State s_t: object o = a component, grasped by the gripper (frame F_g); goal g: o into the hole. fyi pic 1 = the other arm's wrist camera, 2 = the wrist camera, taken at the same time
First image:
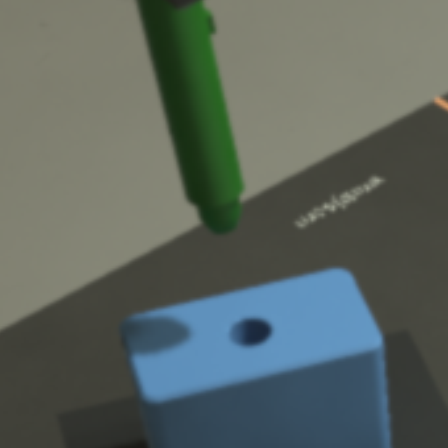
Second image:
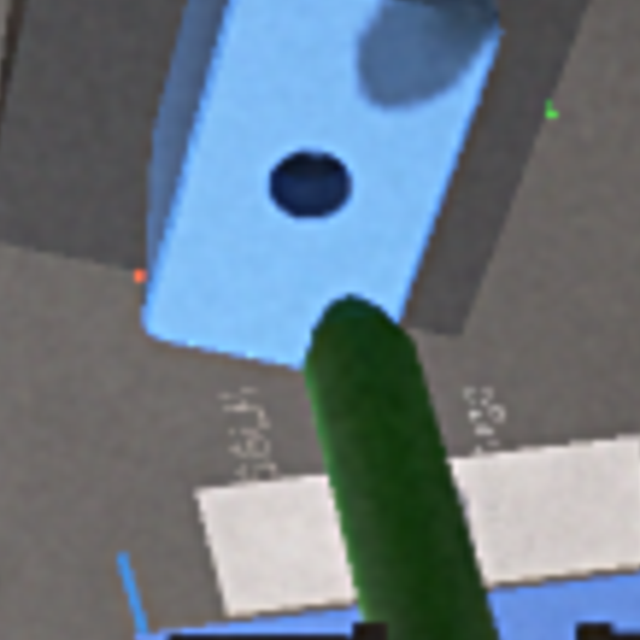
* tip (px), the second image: [348, 316]
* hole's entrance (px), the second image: [310, 185]
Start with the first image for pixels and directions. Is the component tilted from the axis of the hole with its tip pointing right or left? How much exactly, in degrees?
right, 3.4 deg
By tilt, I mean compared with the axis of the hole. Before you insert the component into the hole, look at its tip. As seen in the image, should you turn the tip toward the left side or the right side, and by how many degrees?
The left side, 3.4 degrees
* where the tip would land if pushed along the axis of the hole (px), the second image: [342, 182]
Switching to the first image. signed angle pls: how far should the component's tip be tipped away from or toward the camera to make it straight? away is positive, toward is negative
+6.8°
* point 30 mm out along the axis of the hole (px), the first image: [222, 166]
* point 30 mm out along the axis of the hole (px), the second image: [316, 416]
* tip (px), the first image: [223, 227]
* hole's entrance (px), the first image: [249, 331]
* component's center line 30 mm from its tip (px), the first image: [176, 29]
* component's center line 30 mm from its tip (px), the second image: [415, 574]
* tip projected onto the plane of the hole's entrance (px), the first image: [239, 323]
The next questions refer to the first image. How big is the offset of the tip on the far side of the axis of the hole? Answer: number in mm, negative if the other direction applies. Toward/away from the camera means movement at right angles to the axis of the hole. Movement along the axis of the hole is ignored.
2.3
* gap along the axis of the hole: 18.3 mm
